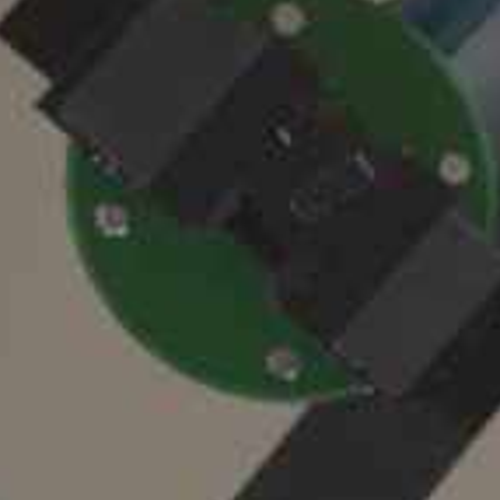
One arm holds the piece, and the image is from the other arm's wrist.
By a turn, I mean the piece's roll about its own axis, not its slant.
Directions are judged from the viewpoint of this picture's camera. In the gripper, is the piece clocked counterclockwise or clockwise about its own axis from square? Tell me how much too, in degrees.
clockwise, 16°
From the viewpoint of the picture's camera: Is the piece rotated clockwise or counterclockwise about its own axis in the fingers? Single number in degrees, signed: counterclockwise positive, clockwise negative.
-16
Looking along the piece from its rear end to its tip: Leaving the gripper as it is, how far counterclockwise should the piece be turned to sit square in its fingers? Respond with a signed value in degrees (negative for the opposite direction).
-16
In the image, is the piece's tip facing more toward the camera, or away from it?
toward
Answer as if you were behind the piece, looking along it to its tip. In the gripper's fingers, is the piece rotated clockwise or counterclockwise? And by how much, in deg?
counterclockwise, 16°
